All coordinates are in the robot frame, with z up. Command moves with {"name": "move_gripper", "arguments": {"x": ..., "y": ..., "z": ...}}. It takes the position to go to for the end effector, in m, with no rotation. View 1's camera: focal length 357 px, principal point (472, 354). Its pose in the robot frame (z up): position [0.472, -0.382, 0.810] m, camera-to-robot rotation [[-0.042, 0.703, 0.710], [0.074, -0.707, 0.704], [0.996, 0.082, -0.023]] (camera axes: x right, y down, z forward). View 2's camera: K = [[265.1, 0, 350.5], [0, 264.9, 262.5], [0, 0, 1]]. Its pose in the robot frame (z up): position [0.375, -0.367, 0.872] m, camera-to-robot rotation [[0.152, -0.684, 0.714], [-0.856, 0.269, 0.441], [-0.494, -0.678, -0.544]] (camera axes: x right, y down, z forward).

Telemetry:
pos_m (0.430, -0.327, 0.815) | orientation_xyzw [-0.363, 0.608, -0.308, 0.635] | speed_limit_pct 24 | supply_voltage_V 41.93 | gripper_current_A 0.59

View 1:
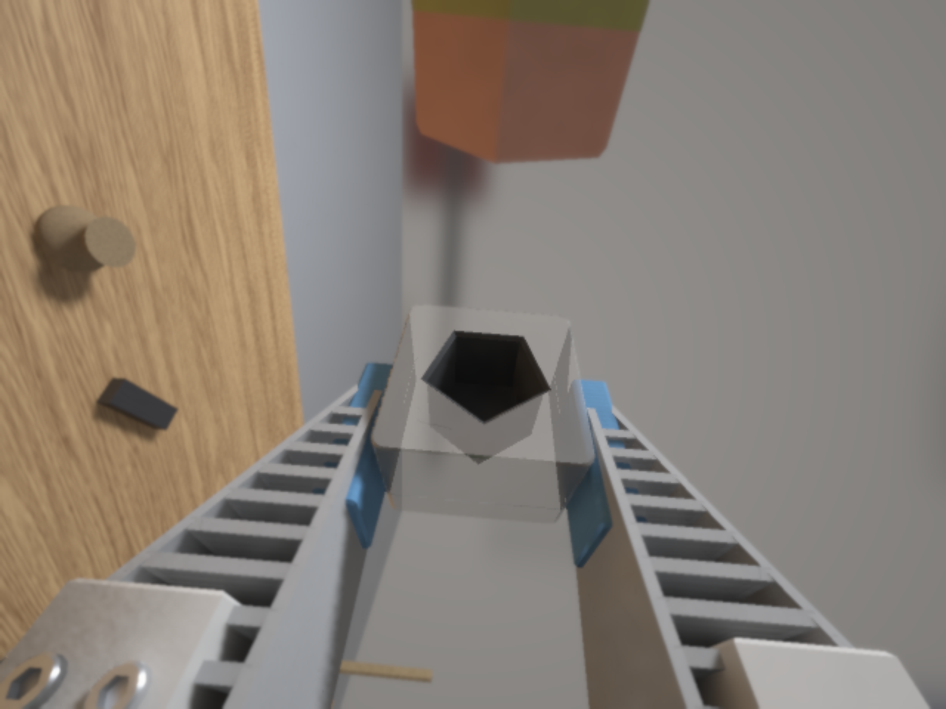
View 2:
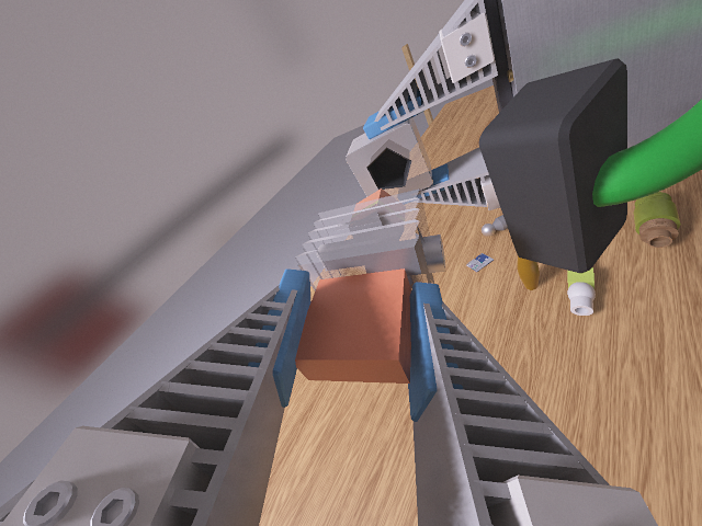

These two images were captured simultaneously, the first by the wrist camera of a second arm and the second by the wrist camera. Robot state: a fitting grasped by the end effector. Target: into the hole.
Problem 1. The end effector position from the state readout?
(0.430, -0.327, 0.815)
